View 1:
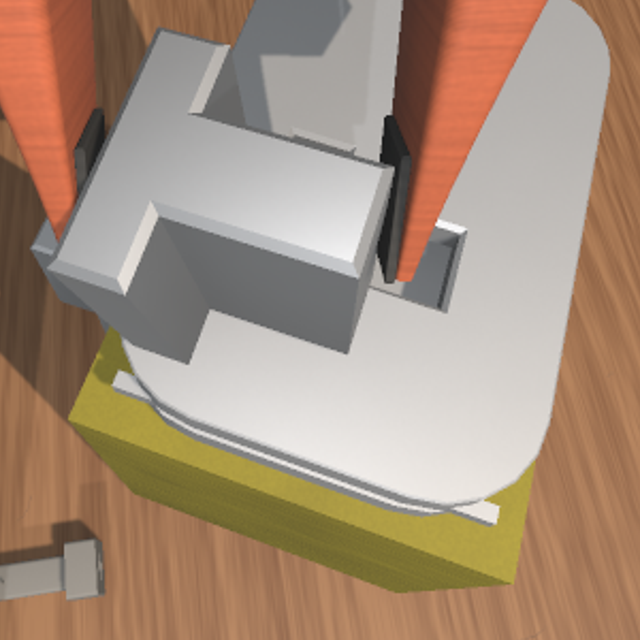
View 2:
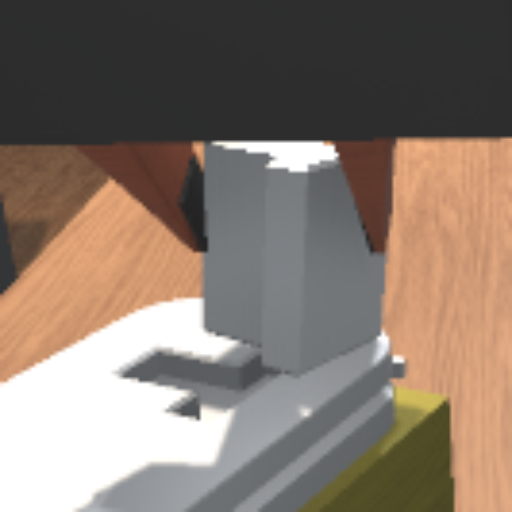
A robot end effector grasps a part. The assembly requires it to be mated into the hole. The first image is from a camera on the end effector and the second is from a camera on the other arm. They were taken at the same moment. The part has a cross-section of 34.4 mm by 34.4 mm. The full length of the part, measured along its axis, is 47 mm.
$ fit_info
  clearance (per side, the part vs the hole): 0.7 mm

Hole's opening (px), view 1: (357, 237)
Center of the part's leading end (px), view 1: (264, 285)
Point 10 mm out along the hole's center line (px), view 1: (365, 213)
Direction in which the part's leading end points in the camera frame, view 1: [0.08, 0.36, 0.93]
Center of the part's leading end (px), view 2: (279, 341)
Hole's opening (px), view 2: (195, 372)
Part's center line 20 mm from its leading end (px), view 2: (282, 259)
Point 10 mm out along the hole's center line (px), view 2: (190, 332)
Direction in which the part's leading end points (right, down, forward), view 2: [-0.05, 0.95, 0.31]
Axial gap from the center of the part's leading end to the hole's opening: 3 mm
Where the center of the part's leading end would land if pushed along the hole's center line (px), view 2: (280, 354)
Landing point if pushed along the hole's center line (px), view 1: (263, 292)

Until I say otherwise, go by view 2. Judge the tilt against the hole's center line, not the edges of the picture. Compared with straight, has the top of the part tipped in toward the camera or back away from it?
It has tipped 3.2 degrees back away from the camera.

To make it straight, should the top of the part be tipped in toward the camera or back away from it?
It should be tipped 3.2 degrees in toward the camera.

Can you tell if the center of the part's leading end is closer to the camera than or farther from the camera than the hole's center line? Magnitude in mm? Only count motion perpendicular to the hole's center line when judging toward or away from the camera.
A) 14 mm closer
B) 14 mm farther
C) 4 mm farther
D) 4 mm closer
C

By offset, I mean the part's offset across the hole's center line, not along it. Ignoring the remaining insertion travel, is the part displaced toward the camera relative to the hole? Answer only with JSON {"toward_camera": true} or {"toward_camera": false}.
{"toward_camera": false}

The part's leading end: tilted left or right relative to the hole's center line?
Left

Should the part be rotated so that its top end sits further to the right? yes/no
no

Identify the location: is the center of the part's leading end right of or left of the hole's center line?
Right

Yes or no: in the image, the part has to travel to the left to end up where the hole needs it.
Yes

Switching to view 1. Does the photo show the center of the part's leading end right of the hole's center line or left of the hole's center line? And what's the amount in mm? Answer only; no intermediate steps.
14 mm left
